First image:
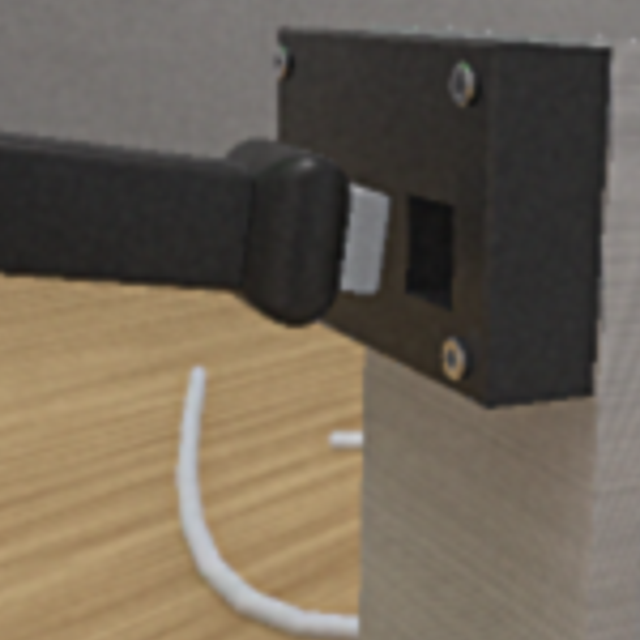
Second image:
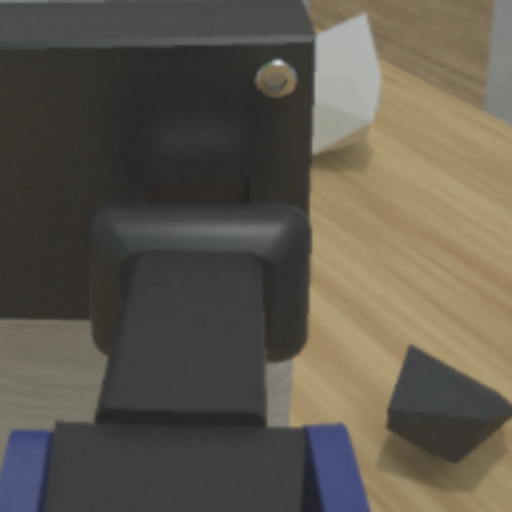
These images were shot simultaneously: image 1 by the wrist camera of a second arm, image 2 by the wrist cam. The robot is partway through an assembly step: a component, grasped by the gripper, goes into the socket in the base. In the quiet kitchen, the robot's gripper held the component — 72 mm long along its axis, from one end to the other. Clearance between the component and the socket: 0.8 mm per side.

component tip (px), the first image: (368, 238)
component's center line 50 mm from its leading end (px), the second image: (180, 479)
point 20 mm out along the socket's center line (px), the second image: (205, 304)
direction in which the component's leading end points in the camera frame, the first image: [0.84, 0.07, 0.54]
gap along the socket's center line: 8.7 mm
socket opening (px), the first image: (429, 251)
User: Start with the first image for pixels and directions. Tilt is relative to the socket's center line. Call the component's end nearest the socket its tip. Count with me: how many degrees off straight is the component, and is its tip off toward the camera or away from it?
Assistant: 3 degrees, toward the camera.
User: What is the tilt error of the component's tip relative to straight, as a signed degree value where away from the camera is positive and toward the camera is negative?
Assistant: -3°
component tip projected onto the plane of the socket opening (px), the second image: (200, 210)
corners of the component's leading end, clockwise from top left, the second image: (158, 203), (246, 204), (245, 281), (160, 280)
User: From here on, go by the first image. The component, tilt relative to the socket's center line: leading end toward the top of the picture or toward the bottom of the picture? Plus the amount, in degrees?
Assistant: down, 8 deg
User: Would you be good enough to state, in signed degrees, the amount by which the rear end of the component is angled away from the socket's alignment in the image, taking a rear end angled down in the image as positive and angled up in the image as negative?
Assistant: -8°
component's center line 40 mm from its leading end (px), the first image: (29, 204)
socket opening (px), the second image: (200, 222)
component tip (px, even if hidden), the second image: (202, 243)
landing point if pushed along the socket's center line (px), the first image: (430, 236)
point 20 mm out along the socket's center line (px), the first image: (282, 257)
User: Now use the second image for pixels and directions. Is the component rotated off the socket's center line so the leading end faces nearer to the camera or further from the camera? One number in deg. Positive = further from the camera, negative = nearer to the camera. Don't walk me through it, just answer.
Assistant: 7
